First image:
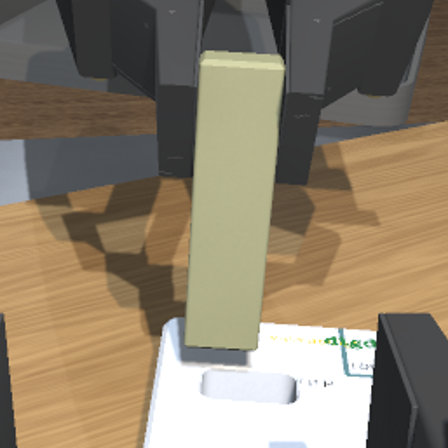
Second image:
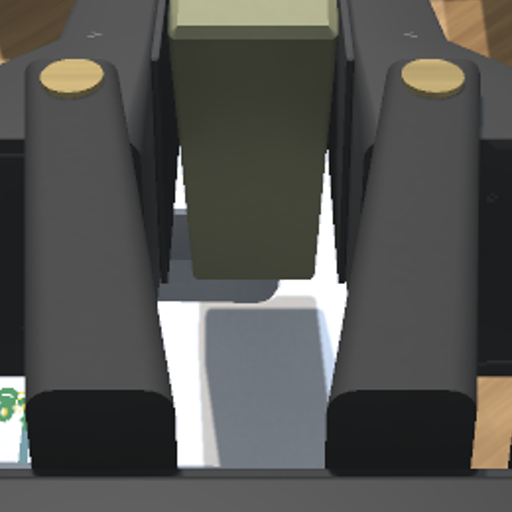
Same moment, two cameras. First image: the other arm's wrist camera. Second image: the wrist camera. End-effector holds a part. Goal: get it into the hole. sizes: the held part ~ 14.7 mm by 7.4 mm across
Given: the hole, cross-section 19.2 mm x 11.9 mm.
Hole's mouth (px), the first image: (249, 384)
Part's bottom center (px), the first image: (220, 342)
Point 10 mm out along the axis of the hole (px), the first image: (253, 341)
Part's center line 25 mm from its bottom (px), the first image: (229, 228)
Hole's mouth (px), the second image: (204, 256)
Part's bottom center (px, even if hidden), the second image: (253, 253)
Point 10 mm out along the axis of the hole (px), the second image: (201, 224)
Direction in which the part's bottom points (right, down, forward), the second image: [0.00, 0.56, 0.83]
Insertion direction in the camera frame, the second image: [0.00, 0.56, 0.83]
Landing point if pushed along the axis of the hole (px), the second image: (253, 277)
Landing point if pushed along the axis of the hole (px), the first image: (218, 374)
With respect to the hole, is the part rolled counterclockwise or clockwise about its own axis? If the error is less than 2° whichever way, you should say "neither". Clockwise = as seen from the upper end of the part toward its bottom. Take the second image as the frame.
neither
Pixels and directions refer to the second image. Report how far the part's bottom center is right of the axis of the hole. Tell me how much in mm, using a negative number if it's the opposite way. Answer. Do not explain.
6
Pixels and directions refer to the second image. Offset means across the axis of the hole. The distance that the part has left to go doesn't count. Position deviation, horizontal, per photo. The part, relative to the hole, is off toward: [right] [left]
Right
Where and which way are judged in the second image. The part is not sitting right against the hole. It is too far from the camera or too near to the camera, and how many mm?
Too near to the camera, by 3 mm.
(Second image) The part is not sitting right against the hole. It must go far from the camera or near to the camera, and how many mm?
Far from the camera, by 3 mm.
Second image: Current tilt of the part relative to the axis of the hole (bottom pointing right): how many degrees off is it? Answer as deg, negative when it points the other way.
0.0
